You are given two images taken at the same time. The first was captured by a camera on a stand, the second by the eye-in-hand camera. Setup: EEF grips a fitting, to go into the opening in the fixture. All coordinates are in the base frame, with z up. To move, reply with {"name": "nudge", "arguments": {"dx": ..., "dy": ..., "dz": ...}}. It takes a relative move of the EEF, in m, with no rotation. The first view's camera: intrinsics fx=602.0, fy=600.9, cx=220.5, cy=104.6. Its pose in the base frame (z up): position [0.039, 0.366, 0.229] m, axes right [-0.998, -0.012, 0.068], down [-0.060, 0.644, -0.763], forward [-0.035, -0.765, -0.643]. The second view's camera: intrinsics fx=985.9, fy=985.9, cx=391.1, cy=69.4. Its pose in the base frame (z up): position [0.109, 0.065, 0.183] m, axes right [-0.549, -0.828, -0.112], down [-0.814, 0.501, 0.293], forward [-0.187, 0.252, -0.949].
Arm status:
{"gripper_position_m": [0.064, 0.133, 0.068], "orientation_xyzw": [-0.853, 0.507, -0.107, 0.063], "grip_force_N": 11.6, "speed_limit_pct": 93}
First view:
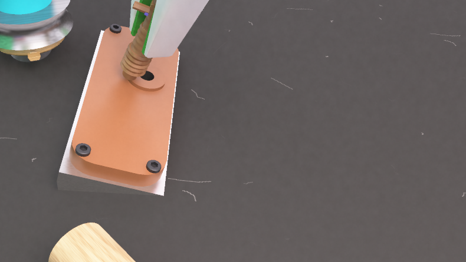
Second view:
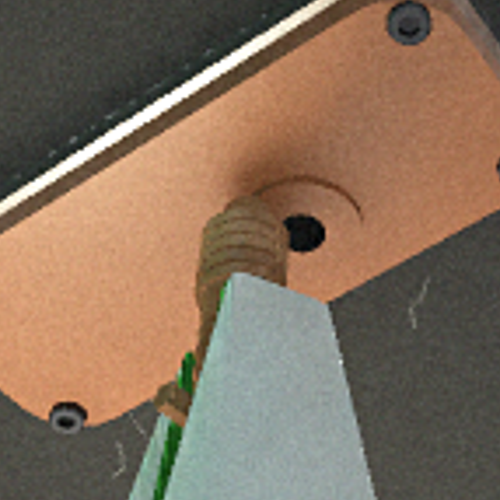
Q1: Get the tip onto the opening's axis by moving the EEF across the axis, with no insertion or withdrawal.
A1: {"name": "nudge", "arguments": {"dx": -0.008, "dy": -0.004, "dz": -0.002}}

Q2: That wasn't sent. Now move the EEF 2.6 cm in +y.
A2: {"name": "nudge", "arguments": {"dx": 0.000, "dy": 0.026, "dz": 0.000}}
